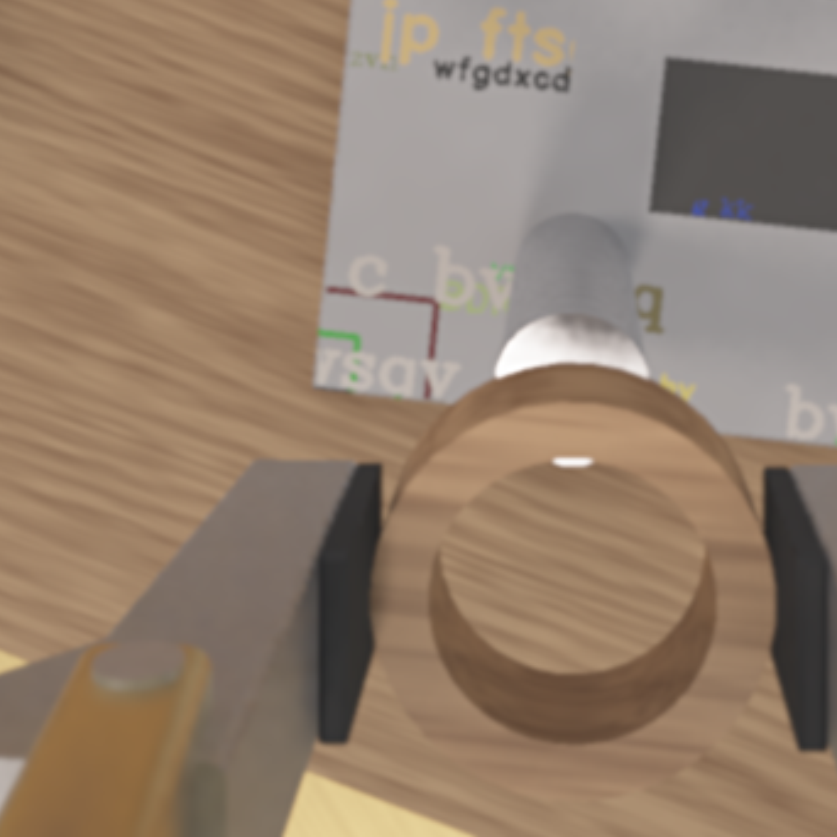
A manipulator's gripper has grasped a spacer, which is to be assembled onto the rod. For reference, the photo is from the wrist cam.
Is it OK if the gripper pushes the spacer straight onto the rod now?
Yes. It's lined up and straight, so guide it straight on.

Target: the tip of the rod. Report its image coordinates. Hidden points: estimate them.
[572, 388]

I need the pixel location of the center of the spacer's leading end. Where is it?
[571, 543]

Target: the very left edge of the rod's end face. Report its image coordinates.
[495, 387]

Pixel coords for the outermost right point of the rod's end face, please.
[649, 389]

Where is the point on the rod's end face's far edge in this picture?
[572, 464]

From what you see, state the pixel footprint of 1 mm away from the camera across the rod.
9.4

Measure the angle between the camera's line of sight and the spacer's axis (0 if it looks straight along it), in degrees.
22 degrees

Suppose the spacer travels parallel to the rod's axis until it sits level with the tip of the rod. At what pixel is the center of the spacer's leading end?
[572, 376]

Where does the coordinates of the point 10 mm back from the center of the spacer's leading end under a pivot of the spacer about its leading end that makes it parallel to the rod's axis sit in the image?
[571, 599]
